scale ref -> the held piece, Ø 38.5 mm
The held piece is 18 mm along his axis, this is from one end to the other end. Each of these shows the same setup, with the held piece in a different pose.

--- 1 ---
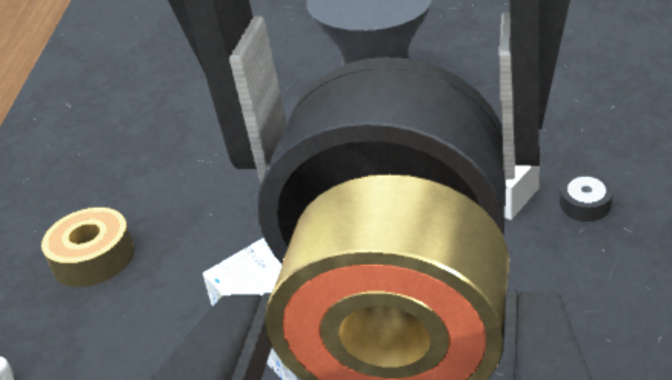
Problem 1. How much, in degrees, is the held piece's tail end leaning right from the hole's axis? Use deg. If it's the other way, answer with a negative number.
-0.8
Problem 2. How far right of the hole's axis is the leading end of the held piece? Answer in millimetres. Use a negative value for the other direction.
5
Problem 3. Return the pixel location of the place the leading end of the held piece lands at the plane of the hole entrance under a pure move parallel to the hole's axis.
(409, 216)
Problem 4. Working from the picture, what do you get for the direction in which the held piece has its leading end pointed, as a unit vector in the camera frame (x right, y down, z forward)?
[0.03, -0.56, 0.83]
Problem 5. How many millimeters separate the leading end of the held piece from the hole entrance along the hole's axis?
11 mm

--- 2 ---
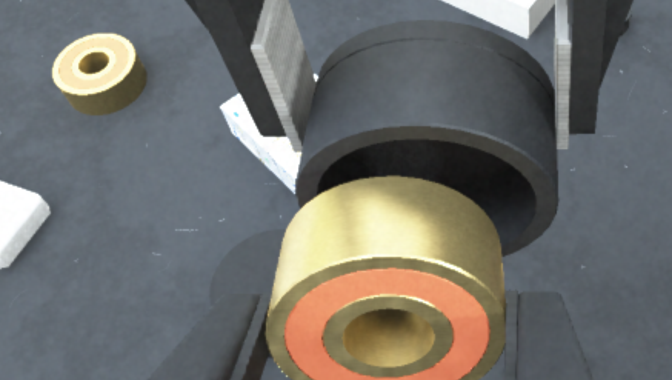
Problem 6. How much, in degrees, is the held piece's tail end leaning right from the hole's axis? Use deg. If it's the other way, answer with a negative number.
2.9
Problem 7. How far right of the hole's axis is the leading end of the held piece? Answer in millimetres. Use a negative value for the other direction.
-5
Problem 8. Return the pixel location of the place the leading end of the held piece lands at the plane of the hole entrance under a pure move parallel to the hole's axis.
(397, 216)
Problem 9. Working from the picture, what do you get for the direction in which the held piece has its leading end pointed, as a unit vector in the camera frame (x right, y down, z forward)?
[-0.09, -0.59, 0.81]
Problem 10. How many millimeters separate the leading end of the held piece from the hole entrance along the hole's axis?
9 mm

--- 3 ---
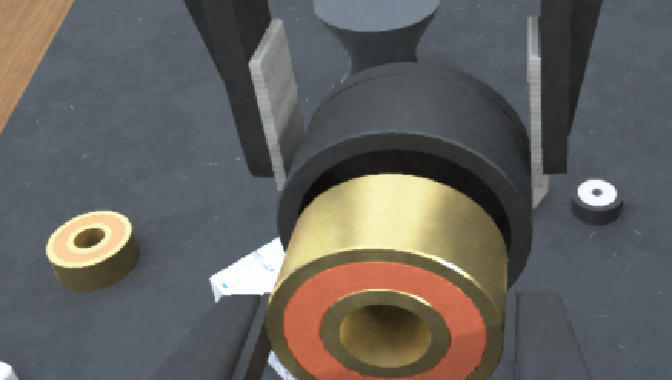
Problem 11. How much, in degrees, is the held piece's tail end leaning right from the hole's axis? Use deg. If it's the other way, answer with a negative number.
0.0
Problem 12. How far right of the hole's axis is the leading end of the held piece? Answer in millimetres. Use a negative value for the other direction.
0
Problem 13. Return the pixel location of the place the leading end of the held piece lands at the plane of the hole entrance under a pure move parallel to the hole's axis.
(404, 235)
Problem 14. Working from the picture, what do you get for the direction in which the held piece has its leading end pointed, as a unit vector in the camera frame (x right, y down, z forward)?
[0.01, -0.53, 0.85]
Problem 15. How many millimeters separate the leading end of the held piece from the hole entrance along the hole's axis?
6 mm

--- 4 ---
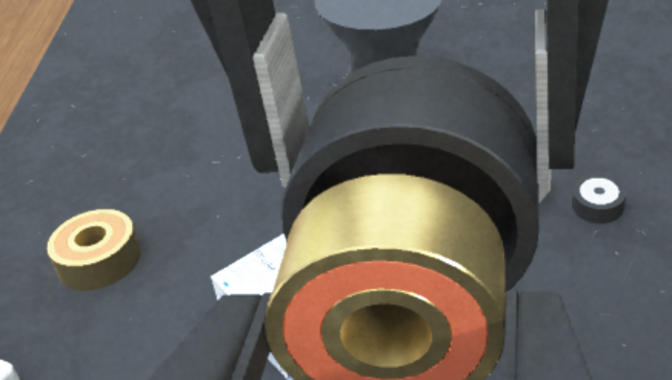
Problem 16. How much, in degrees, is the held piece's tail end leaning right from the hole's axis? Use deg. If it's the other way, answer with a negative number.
2.5
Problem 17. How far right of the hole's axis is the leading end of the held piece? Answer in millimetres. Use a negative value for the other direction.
-1
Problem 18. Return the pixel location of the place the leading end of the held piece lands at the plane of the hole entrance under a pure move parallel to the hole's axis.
(401, 237)
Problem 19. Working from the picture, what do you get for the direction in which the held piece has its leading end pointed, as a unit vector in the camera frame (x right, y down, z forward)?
[-0.04, -0.53, 0.85]
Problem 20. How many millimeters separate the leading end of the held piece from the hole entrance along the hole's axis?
6 mm
